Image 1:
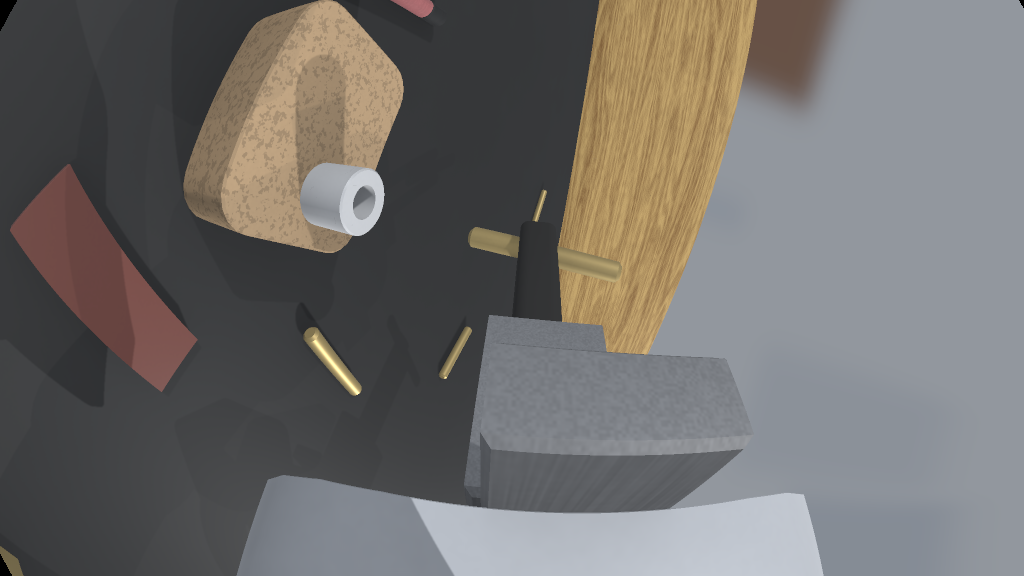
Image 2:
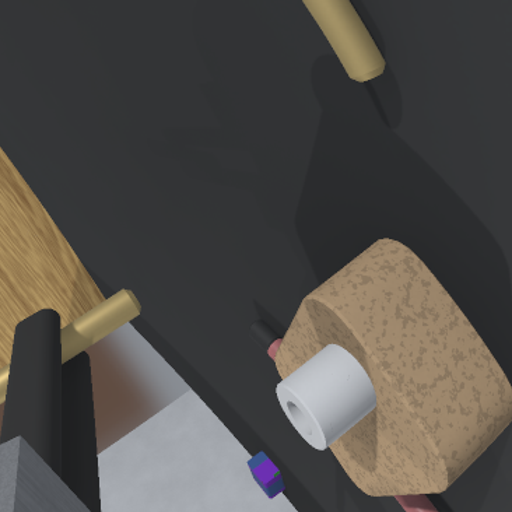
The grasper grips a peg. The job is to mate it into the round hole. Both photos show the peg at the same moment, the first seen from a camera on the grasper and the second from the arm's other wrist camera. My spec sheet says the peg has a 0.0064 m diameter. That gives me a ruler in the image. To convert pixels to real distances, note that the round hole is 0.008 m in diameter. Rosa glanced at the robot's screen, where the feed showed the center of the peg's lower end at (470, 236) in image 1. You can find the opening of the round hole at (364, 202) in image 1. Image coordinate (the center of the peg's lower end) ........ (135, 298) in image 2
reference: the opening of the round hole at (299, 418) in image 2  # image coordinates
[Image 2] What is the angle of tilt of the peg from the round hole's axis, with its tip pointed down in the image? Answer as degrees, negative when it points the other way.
3

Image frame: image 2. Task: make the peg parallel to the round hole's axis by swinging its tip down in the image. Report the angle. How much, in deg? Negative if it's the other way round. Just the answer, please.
-3

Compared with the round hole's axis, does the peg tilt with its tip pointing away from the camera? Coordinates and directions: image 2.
No

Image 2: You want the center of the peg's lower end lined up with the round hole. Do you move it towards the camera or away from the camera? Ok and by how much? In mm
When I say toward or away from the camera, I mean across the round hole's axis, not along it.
Towards, 10.7 mm

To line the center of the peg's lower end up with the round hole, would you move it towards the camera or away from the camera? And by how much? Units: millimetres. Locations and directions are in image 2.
Towards, 10.7 mm
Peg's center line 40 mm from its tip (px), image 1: (596, 267)
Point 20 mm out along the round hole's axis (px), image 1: (440, 219)
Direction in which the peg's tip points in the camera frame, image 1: [-0.96, -0.25, 0.14]
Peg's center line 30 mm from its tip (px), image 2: (19, 374)
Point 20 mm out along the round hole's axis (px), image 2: (217, 479)
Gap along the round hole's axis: 11.4 mm
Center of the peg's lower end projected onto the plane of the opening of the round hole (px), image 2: (177, 269)
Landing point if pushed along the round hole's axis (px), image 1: (438, 228)
